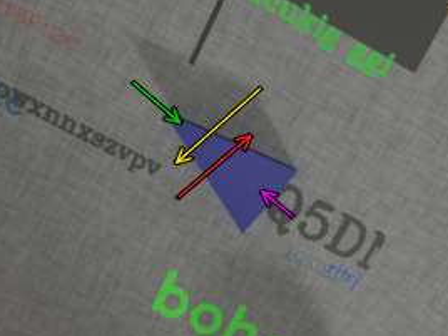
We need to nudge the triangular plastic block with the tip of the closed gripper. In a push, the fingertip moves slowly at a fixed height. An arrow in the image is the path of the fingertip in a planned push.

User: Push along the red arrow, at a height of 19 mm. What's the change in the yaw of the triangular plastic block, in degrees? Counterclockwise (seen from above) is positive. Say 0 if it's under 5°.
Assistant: -58
